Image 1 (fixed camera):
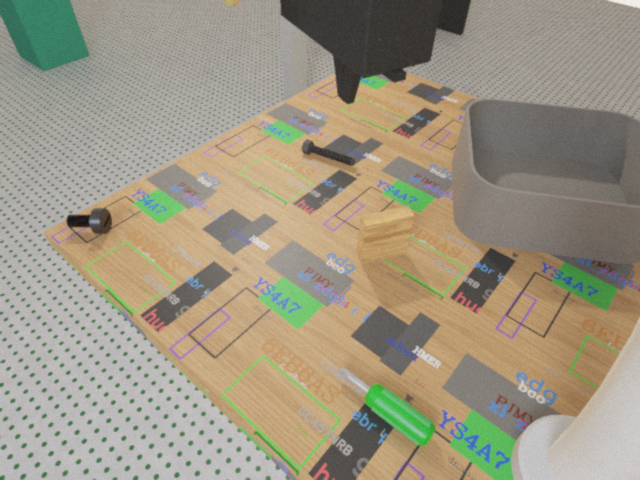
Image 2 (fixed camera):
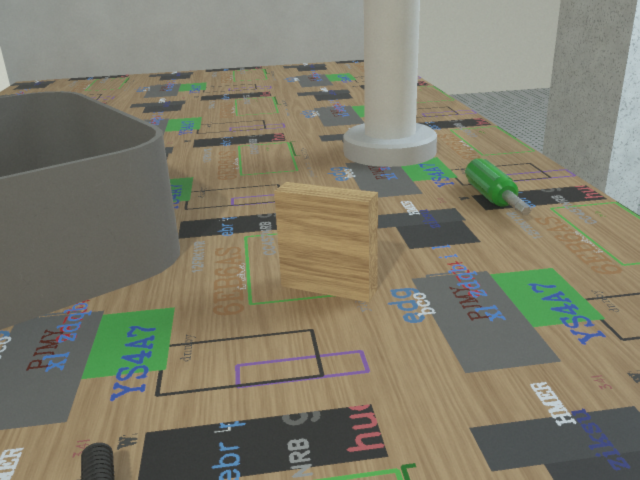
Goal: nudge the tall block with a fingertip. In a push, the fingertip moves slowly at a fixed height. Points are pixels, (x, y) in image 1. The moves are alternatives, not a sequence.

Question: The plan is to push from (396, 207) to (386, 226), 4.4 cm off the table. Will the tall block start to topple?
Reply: Yes.

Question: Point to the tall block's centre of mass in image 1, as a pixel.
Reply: (384, 236)

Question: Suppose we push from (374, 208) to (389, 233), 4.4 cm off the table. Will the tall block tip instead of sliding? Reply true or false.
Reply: true
